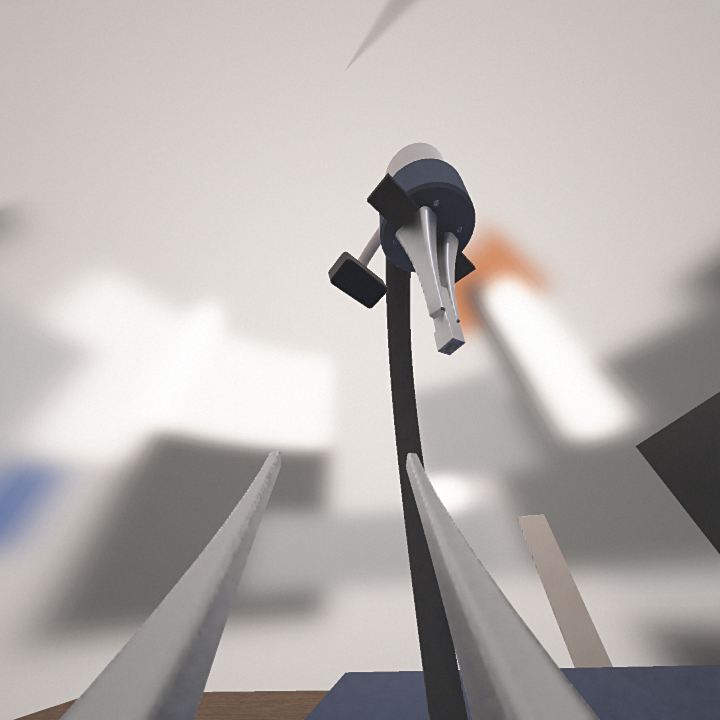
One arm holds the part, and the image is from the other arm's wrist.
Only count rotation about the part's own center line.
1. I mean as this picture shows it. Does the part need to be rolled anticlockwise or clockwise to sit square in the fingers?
clockwise
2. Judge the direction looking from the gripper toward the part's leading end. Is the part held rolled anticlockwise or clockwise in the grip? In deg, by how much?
clockwise, 16°
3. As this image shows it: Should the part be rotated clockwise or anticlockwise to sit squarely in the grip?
clockwise
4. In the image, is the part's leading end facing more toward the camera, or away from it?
toward
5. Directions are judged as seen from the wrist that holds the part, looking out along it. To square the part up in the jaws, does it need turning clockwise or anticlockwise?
anticlockwise
